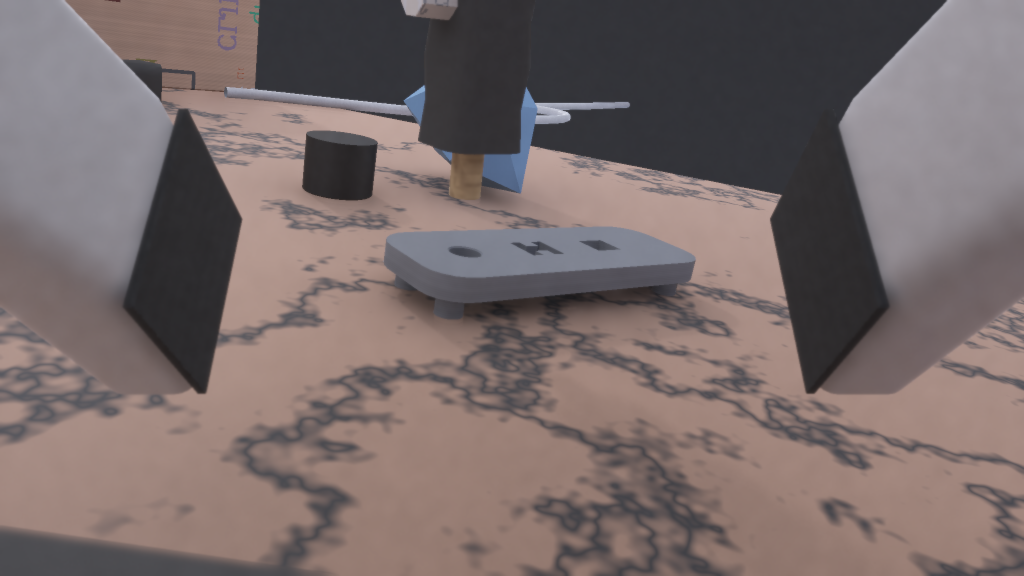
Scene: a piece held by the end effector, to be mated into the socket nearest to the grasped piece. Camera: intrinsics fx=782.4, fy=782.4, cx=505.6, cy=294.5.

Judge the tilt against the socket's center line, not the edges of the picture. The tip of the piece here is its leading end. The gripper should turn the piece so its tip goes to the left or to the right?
So the tip goes to the left.

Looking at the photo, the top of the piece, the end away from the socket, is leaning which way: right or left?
left

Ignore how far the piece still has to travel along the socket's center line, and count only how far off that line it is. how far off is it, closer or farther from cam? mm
closer, 3.9 mm

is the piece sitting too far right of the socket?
no

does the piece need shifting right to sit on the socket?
yes

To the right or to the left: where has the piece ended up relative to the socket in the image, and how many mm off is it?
To the left, 1.6 mm
